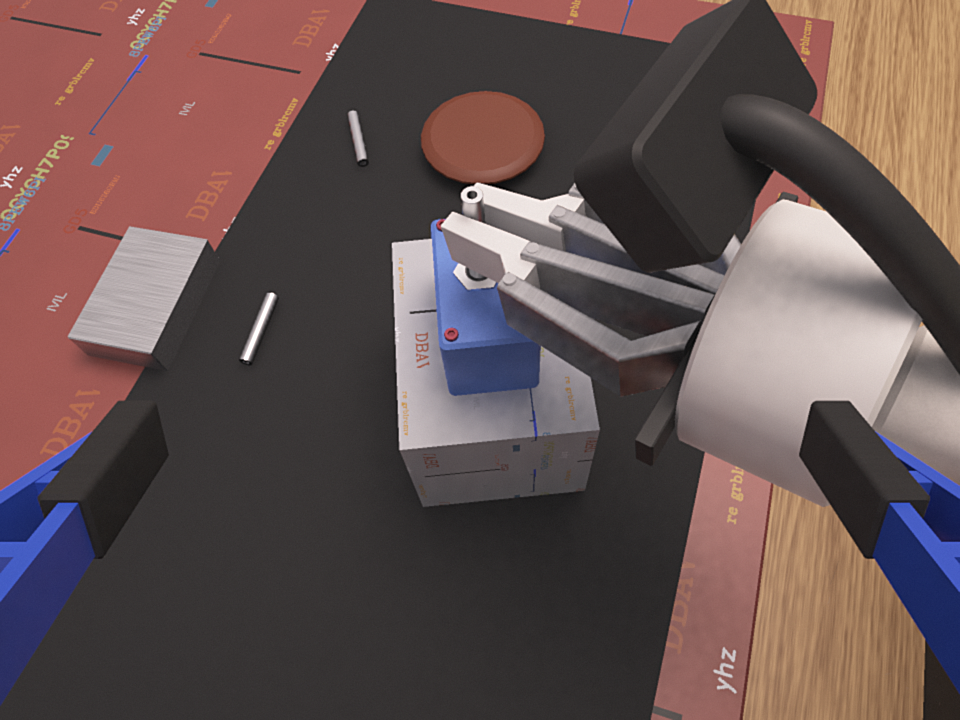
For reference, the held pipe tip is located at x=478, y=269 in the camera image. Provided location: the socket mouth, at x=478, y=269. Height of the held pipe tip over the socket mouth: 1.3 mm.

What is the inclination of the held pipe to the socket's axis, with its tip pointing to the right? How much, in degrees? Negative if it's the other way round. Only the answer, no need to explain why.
0
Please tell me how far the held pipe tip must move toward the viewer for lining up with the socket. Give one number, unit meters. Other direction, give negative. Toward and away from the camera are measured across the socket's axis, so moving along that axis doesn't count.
-0.001
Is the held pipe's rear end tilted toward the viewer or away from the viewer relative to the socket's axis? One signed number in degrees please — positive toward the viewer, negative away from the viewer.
0
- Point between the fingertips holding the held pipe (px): x=464, y=221
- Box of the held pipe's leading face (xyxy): [469, 261, 488, 278]
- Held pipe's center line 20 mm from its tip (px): x=476, y=241
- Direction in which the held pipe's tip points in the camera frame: [0.05, 0.47, 0.88]
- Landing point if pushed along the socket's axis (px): x=478, y=271
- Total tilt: 0 deg
